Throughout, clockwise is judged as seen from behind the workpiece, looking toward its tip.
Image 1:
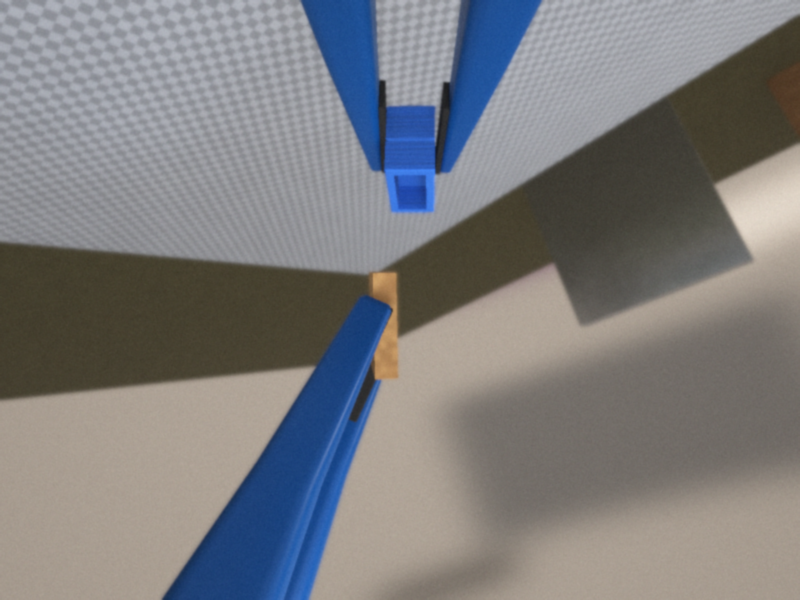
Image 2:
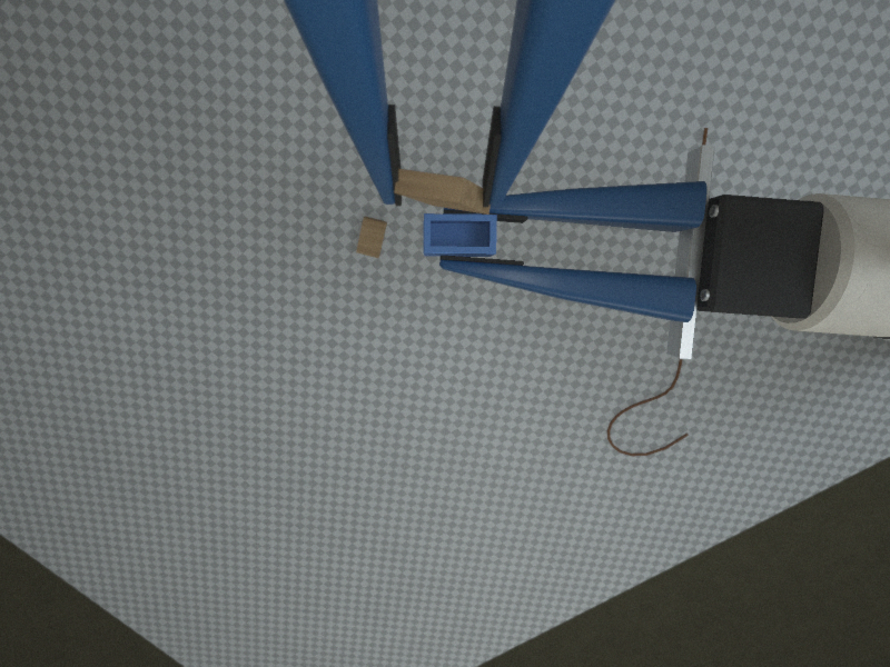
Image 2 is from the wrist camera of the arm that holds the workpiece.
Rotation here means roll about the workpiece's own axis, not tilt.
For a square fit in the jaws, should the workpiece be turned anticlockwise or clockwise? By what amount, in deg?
10° anticlockwise
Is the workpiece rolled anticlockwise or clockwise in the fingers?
clockwise
